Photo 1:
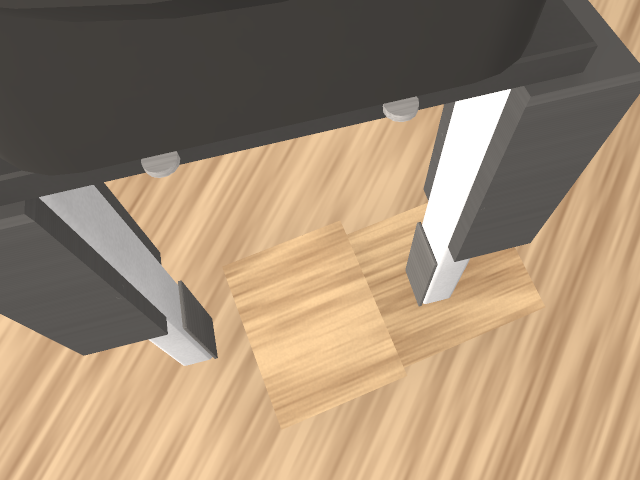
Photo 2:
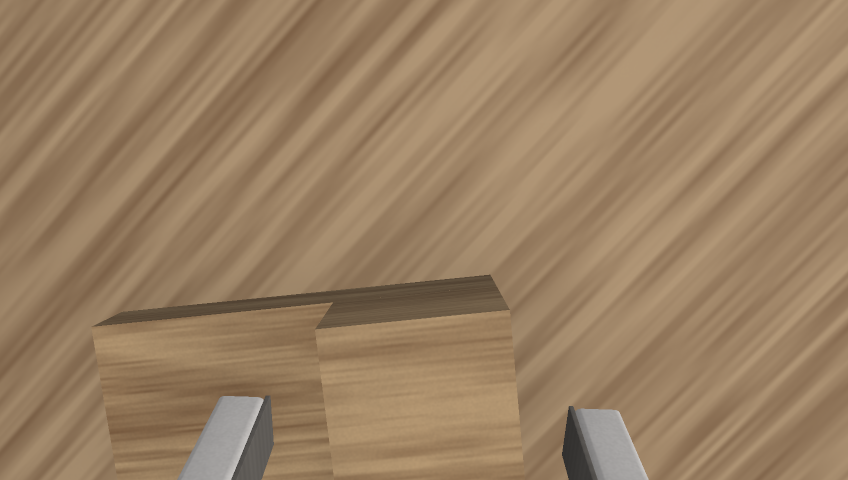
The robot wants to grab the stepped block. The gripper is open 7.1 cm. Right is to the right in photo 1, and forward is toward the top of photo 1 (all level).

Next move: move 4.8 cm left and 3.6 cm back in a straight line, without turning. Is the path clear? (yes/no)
no
